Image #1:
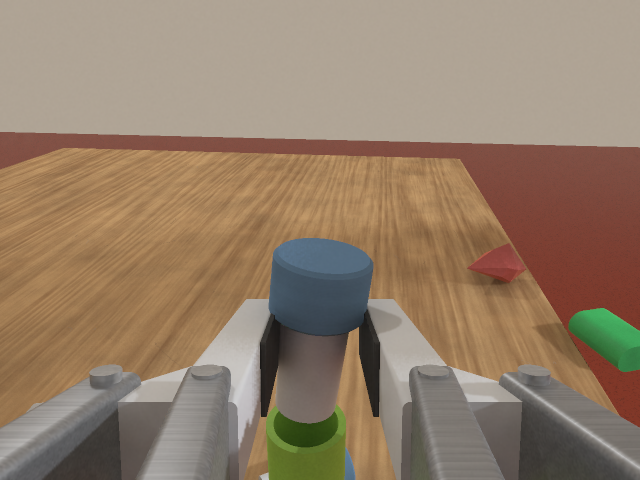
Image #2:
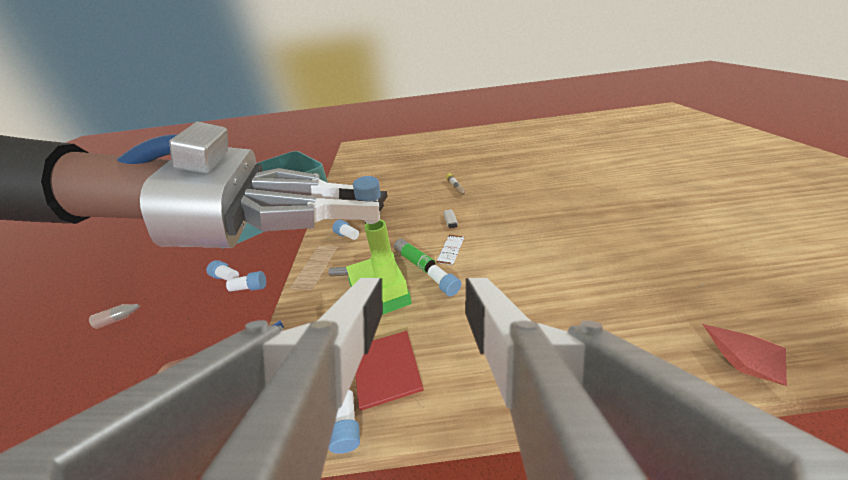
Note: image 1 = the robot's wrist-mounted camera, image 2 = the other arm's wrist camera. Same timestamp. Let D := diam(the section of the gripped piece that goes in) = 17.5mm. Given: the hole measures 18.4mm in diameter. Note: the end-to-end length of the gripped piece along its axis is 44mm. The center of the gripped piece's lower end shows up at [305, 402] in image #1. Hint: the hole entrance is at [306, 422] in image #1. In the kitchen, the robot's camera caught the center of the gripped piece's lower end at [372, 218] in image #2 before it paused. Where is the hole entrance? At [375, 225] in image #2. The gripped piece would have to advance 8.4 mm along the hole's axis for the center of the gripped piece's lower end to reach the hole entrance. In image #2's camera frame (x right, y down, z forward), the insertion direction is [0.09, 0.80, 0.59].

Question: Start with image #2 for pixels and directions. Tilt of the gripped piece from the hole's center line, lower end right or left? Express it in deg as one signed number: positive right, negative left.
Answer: -2
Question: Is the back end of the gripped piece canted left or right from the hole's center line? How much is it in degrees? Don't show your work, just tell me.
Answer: right, 2°
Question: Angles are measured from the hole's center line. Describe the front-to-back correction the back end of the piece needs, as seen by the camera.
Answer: Leaning away from the camera
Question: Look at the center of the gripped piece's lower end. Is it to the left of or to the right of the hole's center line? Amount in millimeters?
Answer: left, 1.4 mm
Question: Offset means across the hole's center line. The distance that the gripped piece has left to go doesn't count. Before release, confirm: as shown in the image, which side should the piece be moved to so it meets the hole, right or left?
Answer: Right
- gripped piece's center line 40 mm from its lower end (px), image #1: [322, 267]
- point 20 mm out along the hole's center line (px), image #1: [305, 363]
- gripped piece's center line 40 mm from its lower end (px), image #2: [366, 185]
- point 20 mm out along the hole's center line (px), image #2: [371, 208]
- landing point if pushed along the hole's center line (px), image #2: [373, 225]
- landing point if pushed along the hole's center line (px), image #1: [305, 425]
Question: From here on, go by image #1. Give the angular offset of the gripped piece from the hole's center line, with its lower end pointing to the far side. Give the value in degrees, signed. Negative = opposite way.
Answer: -2
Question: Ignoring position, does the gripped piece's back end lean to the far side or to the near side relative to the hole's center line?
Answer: far side
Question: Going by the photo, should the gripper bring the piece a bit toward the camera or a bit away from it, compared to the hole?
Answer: A bit away from the camera, 1.4 mm.
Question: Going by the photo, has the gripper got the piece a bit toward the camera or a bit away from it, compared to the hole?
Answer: A bit toward the camera, 1.4 mm.
